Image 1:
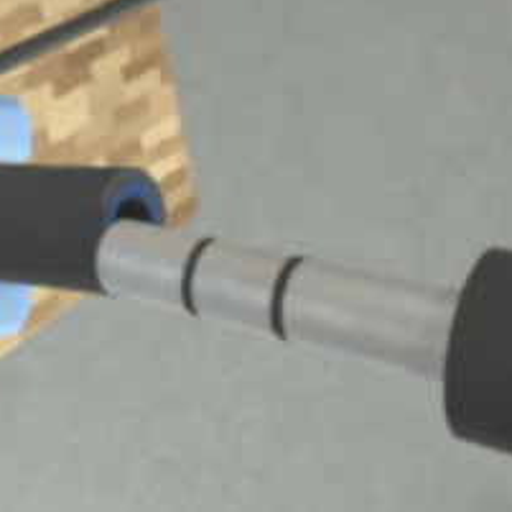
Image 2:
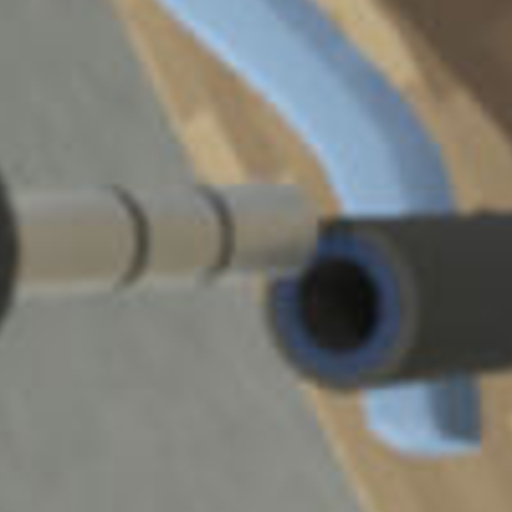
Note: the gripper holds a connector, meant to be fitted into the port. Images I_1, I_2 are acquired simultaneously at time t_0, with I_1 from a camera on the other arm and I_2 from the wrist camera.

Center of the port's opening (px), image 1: (132, 232)
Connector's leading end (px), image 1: (110, 254)
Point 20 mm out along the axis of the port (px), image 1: (350, 248)
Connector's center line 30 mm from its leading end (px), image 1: (480, 343)
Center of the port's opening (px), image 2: (338, 304)
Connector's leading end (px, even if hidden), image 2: (290, 228)
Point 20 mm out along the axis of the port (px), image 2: (150, 320)
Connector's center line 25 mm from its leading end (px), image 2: (10, 243)
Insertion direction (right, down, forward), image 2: [0.75, 0.02, 0.66]
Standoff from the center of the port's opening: 1 mm
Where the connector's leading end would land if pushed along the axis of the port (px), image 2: (303, 228)
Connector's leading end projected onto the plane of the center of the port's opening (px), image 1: (96, 253)
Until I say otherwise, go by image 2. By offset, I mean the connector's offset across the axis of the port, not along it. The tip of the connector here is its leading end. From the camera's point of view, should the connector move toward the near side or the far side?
Toward the near side.
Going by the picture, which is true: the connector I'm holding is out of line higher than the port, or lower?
higher
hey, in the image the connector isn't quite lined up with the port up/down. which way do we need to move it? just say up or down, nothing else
down
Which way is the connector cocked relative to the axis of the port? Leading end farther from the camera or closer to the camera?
Closer
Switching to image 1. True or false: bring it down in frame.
False
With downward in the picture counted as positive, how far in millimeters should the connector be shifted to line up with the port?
-2 mm
